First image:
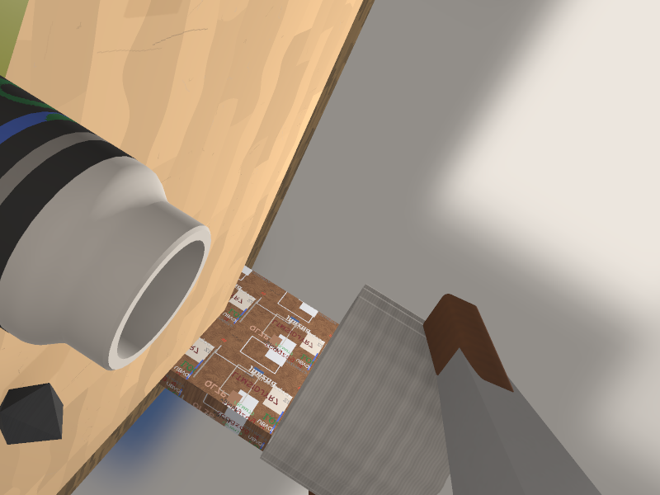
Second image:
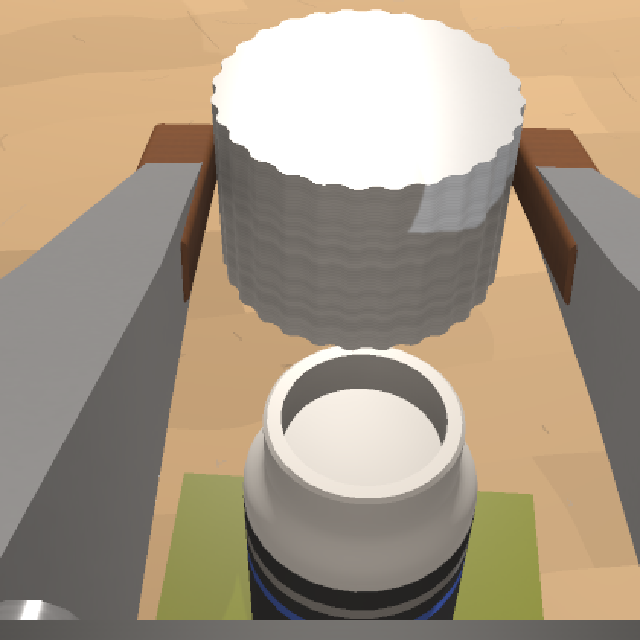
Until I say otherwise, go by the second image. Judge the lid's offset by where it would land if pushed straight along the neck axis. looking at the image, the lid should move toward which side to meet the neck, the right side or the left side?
the right side
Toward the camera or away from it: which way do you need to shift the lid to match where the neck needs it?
Toward
